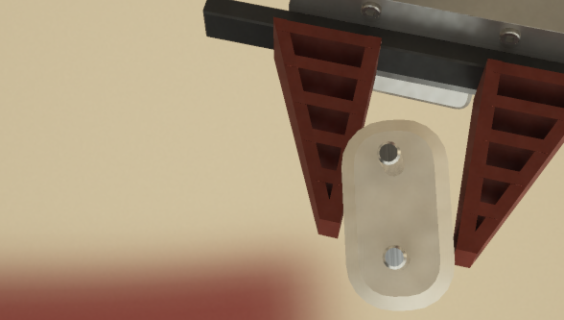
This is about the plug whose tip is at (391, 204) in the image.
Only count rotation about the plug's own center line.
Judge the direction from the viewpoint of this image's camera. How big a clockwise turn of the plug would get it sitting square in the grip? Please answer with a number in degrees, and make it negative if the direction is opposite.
+15

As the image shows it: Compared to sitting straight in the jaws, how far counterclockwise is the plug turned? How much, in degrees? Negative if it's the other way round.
+15

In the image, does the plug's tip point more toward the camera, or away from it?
Toward

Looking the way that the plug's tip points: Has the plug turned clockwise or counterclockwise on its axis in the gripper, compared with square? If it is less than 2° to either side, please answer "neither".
Clockwise
